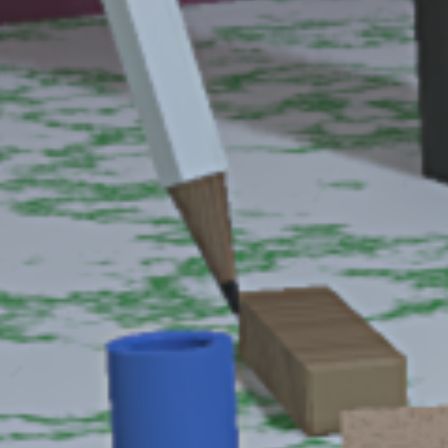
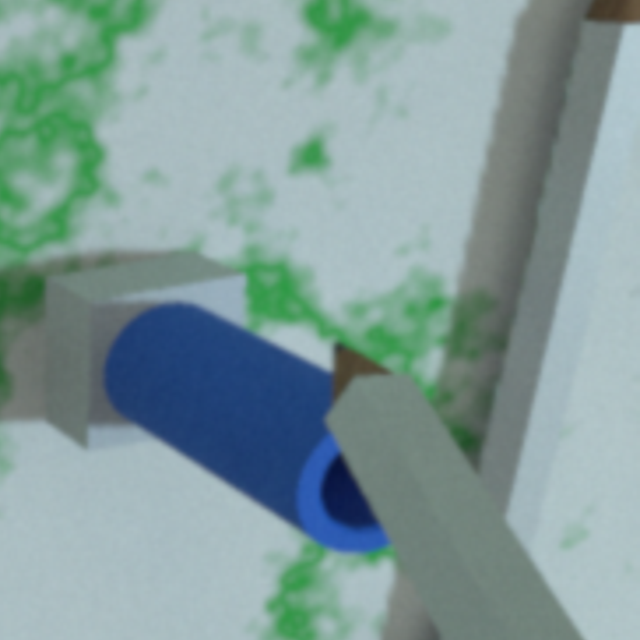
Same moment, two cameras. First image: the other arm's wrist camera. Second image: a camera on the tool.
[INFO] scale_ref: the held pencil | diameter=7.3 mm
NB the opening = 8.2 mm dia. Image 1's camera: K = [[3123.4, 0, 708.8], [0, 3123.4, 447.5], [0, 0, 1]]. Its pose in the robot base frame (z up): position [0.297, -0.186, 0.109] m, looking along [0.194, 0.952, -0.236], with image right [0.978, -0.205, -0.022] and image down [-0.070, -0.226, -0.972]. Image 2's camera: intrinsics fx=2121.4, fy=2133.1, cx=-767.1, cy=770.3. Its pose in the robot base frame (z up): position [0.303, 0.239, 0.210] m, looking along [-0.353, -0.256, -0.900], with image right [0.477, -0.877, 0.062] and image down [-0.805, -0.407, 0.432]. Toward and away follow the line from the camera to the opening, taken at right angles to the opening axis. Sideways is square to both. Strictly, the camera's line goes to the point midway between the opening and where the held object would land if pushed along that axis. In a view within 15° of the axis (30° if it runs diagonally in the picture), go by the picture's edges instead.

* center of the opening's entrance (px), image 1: [169, 342]
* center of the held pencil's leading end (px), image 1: [237, 315]
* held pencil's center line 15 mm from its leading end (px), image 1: [193, 174]
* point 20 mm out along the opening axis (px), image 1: [156, 140]
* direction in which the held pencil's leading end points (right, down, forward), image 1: [0.29, 0.95, 0.09]
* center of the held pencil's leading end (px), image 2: [337, 345]
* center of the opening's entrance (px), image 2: [371, 482]
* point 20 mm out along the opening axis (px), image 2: [518, 566]
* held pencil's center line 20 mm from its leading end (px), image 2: [395, 444]
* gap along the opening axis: 0.3 mm
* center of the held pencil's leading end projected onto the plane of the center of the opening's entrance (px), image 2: [335, 345]
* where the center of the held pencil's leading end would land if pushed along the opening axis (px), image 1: [237, 317]

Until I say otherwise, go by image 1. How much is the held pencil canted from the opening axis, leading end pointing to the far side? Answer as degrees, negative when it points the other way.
-11

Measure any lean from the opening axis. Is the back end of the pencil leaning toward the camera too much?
No

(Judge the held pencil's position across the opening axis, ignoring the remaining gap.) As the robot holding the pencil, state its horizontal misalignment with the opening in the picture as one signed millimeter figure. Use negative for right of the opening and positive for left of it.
-7.0 mm

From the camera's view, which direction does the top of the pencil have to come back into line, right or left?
Right

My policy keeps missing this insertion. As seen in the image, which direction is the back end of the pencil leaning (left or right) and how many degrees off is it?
Left, 14 degrees

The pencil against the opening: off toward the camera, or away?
away

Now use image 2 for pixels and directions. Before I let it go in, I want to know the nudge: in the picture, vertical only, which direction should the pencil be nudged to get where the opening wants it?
Down

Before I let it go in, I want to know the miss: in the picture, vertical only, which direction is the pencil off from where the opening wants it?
Up
